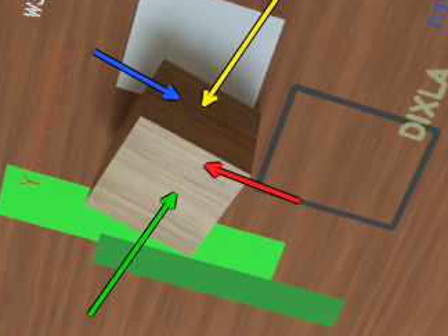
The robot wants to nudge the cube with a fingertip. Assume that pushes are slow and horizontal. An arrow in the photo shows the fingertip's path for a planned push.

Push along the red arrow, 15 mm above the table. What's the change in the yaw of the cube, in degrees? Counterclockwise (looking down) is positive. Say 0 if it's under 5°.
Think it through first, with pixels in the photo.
The push goes from [297, 200] to [207, 166].
In the photo, it goes mostly left.
The center of mass is at [177, 156].
The push's line passes through the center of mass.
Pushing left, through the center of mass, slides it with almost no turn.
Answer: 0
